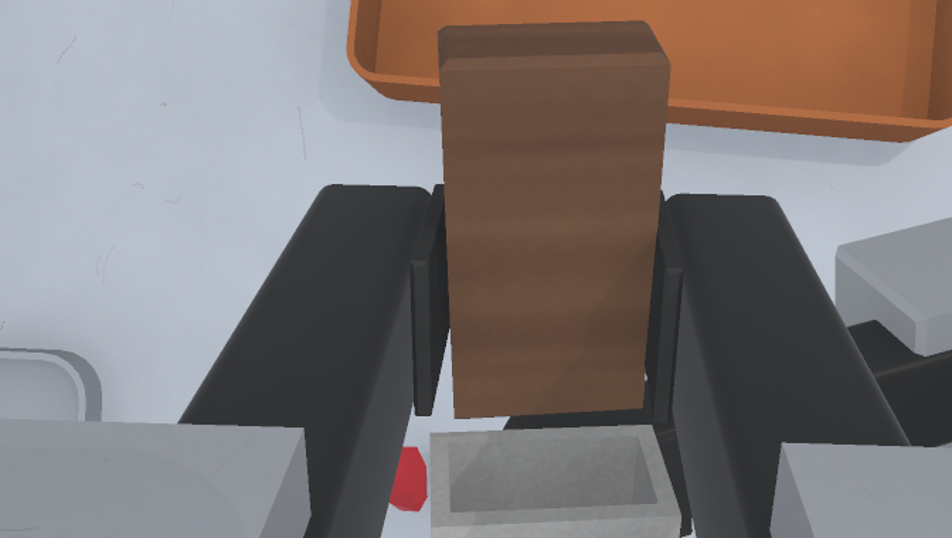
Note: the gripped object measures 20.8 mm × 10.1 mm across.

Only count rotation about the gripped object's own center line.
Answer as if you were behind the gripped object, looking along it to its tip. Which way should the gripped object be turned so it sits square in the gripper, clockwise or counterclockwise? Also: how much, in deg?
Clockwise, 7°
